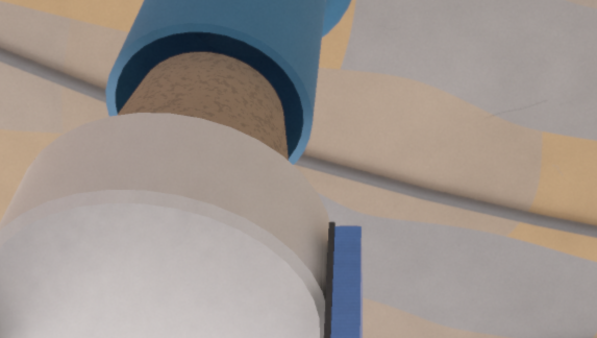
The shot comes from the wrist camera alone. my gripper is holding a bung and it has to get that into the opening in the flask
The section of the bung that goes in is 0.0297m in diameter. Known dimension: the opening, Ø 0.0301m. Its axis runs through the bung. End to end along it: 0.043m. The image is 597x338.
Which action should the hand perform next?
It's lined up and straight, so guide it straight in.
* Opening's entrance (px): (210,114)
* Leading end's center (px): (210,115)
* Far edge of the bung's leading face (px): (196,168)
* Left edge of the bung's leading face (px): (137,94)
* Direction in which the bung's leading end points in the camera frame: [0.00, -0.66, 0.75]

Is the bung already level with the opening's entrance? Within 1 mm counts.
Yes
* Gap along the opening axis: 0.2 mm
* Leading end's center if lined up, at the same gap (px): (210,115)
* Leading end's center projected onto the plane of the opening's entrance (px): (211,114)
